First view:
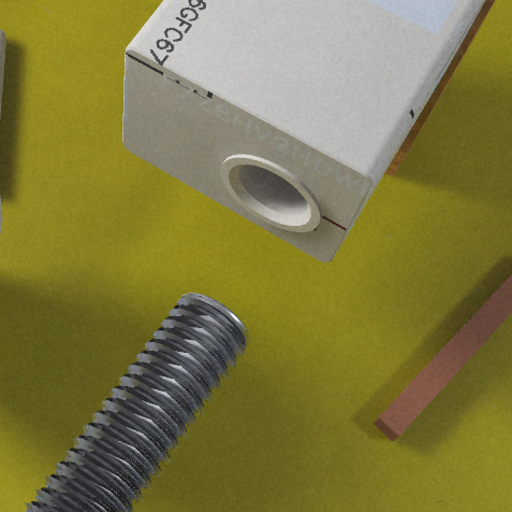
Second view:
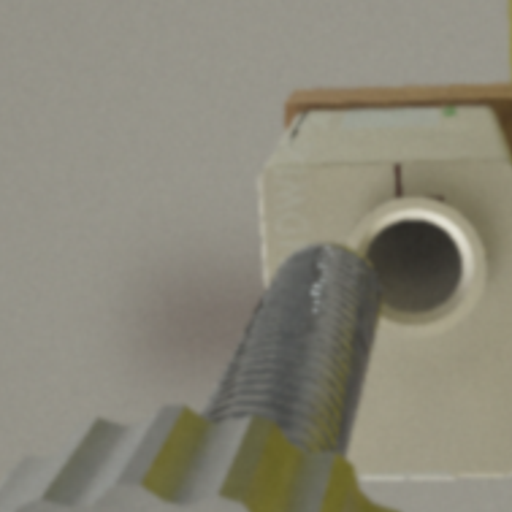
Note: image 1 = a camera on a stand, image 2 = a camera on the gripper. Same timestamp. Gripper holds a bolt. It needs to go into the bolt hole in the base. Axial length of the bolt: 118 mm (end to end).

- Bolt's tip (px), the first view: [216, 318]
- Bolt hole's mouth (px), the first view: [269, 195]
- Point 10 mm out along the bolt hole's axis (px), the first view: [250, 224]
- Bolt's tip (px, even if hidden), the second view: [327, 294]
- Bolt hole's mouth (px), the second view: [413, 268]
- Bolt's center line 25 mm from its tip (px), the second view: [307, 346]
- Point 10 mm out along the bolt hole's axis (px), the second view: [413, 281]
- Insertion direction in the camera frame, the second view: [0.00, -0.24, 0.97]
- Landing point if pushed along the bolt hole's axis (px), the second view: [341, 236]
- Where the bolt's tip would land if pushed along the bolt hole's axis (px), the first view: [302, 184]

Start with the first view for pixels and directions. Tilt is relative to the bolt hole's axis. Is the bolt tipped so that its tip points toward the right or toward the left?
Its tip points toward the right.

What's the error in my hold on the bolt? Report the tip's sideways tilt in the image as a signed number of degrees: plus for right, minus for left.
3°

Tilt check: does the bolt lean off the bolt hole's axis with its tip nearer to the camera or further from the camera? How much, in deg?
Further, 3 deg

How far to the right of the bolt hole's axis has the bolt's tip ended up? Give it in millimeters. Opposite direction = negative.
6

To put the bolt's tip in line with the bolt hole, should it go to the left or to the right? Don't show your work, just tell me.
Left

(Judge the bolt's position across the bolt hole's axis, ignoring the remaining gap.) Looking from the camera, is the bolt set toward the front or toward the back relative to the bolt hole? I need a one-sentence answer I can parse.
It is set toward the front.

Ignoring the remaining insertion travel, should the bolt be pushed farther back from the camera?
Yes.
